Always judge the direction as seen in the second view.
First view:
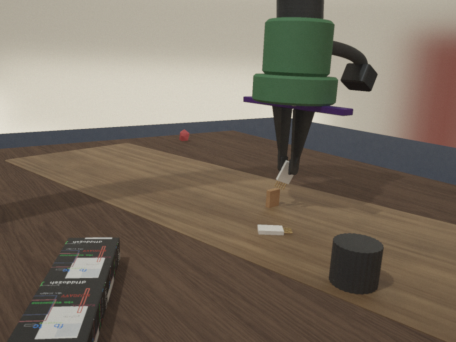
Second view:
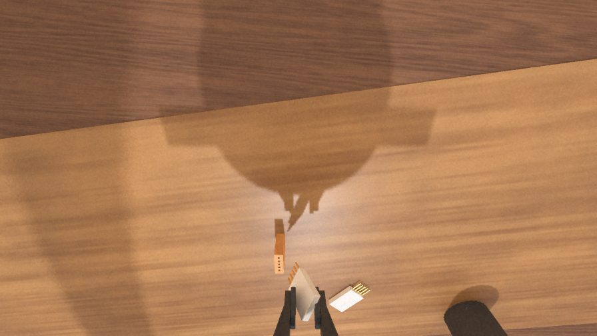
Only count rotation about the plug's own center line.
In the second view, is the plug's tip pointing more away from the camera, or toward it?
Away
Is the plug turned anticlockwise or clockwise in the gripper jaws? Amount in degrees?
Clockwise, 26°
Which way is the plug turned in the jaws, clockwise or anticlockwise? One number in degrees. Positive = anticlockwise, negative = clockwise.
-26
